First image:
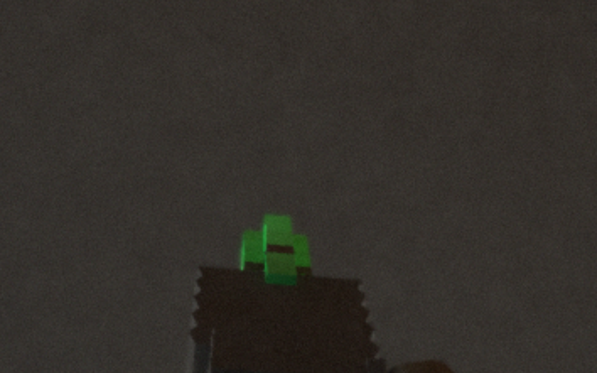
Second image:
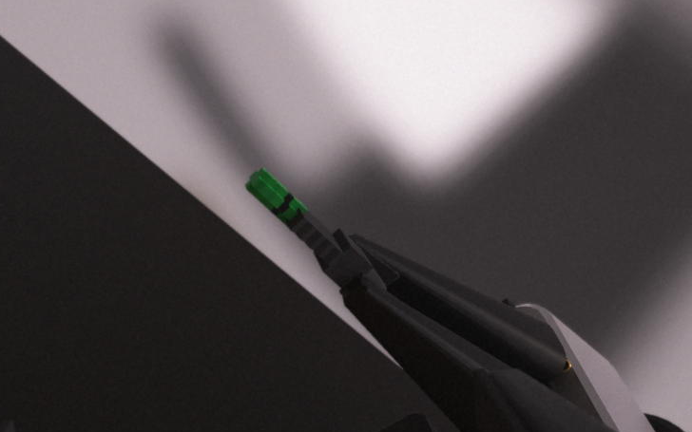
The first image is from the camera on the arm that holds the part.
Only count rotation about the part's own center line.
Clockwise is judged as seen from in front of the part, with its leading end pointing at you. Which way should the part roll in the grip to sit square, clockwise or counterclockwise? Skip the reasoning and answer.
Clockwise

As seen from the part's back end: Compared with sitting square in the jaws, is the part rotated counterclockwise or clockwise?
Clockwise

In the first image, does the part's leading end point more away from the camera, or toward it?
Away
